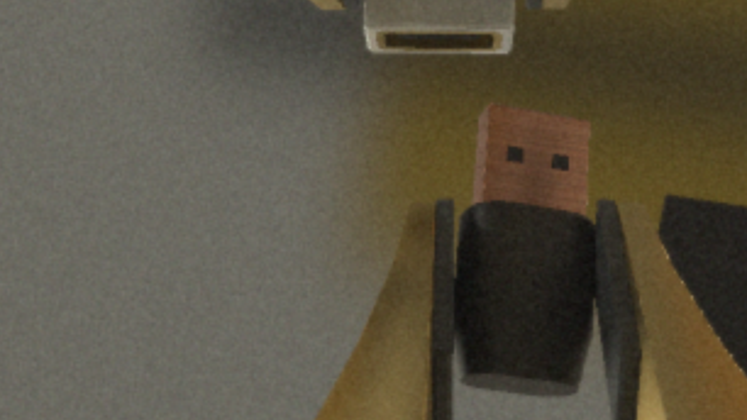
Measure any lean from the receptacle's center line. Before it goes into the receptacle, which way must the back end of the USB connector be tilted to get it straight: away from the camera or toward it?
The back end must be tilted 7° away from the camera.
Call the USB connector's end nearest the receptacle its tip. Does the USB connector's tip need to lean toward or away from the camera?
It needs to lean toward the camera.
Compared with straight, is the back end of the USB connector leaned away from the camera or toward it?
Toward the camera
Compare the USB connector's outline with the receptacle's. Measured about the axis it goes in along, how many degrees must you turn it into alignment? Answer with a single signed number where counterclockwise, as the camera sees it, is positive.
+15 degrees
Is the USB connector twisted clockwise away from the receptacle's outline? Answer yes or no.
Yes
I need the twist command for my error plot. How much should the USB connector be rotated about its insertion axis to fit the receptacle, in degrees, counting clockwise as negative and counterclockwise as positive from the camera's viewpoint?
15°
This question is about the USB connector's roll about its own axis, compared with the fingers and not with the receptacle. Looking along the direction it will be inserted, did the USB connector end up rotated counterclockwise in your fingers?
No
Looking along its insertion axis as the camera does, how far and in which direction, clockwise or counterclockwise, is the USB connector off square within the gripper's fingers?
It's 16° clockwise off square in the fingers.
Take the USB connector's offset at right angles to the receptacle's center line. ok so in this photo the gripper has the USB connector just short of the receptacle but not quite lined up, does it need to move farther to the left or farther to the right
farther to the left
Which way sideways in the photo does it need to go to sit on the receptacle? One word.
left
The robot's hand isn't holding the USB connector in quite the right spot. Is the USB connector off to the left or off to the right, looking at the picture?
It's off to the right.
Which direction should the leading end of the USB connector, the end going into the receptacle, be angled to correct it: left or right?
left
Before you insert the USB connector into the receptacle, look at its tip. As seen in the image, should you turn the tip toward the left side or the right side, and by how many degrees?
The left side, 4 degrees
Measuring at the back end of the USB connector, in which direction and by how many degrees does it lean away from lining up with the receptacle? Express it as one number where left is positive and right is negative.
+4°
